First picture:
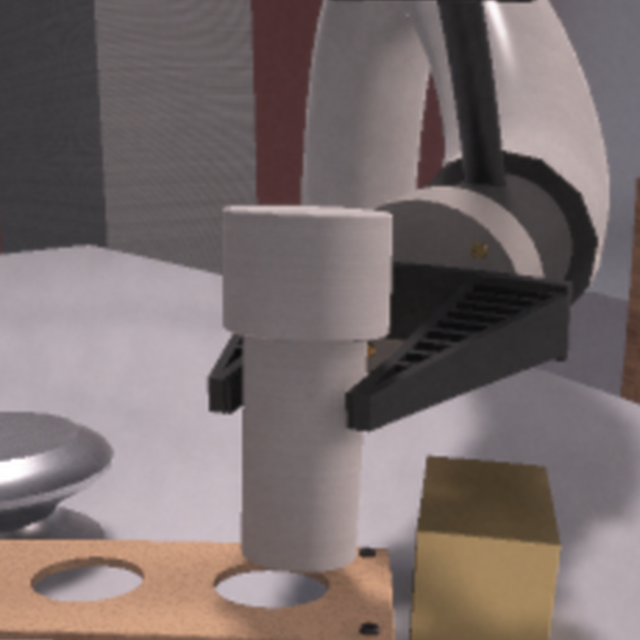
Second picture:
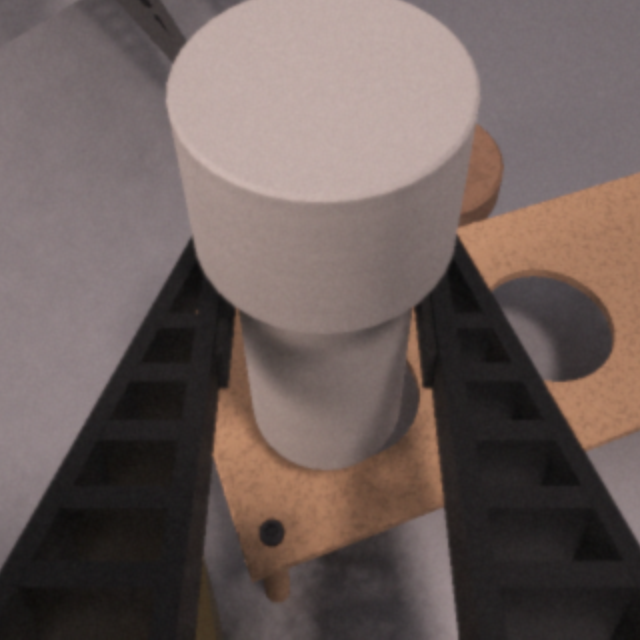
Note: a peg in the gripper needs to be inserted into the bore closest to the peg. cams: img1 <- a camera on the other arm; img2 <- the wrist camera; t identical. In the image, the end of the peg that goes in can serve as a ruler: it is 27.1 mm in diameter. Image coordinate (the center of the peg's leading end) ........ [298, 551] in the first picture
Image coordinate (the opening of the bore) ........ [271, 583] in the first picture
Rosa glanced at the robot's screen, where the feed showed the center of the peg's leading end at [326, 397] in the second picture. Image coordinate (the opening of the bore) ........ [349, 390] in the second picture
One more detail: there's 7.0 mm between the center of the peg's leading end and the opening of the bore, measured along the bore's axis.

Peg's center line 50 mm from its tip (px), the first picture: [305, 340]
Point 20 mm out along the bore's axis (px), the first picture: [271, 503]
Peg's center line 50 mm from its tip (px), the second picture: [324, 232]
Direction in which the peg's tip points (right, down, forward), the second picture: [0.01, 0.67, 0.74]
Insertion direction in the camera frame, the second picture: [0.00, 0.70, 0.72]
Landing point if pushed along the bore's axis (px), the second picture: [326, 415]
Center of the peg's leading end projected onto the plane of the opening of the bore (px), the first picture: [297, 578]
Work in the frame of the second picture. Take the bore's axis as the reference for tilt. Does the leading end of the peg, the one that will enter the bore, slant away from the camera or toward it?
away
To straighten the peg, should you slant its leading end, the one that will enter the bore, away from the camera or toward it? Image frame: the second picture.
toward
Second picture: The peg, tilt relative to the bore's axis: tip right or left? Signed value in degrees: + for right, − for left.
1
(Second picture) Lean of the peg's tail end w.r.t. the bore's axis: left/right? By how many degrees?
Left, 1°
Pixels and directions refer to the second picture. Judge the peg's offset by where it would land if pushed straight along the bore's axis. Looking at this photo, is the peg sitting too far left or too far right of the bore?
It's sitting too far left.
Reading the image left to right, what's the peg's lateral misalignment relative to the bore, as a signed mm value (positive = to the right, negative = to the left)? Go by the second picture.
-4.2 mm
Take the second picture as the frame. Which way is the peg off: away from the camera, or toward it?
toward
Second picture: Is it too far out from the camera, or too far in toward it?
Too far in toward the camera, 5.5 mm.
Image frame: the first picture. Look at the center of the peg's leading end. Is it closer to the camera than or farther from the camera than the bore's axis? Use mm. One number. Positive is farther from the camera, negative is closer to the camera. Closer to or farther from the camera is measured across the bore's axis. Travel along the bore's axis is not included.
3.1
